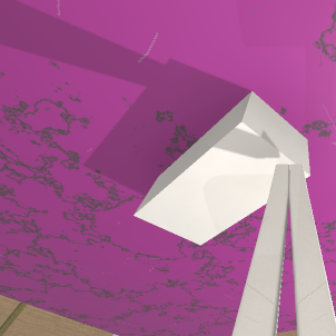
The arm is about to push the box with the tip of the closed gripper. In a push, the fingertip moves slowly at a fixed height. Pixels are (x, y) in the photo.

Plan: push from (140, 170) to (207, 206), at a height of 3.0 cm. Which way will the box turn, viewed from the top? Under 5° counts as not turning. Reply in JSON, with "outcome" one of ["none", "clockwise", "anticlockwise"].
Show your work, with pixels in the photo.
In the photo, it goes mostly right.
The center of mass is at (223, 176). Projected to the push's height, it's at (219, 189).
The push's line passes below the center of mass.
Pushing right, below the center of mass, turns it counterclockwise.
Answer: {"outcome": "anticlockwise"}
